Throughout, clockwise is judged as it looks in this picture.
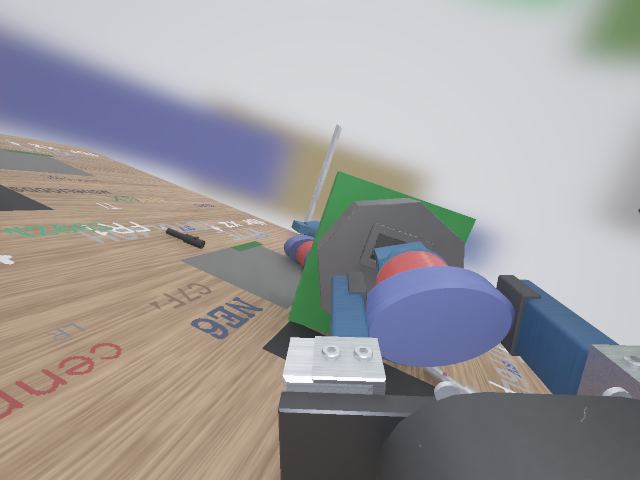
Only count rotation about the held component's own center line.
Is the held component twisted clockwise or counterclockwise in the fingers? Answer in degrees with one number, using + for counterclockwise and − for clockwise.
11
